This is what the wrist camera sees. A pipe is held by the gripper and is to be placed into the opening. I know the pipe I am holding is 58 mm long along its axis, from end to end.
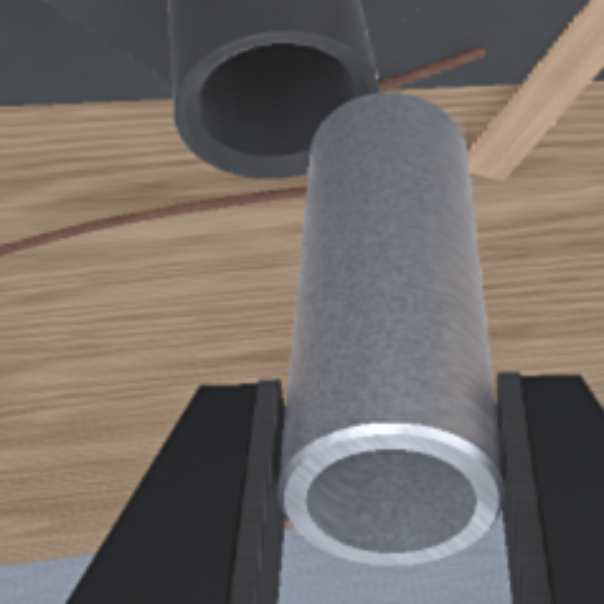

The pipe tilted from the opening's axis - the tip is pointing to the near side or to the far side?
Far side
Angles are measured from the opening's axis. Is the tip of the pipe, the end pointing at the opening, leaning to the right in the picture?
Yes
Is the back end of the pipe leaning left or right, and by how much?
Left, 7.9°
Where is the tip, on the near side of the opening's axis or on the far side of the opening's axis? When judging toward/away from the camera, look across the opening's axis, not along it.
Far side
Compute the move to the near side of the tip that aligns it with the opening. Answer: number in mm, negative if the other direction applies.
2.8
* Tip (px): (388, 159)
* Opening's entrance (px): (279, 112)
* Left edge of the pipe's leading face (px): (311, 167)
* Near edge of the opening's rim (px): (265, 54)
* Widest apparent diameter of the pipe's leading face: 157 px
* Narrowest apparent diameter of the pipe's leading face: 128 px
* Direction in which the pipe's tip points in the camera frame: [0.03, -0.62, 0.78]
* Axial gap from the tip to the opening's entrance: 10.2 mm
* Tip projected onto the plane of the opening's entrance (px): (376, 108)
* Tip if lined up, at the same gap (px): (286, 165)
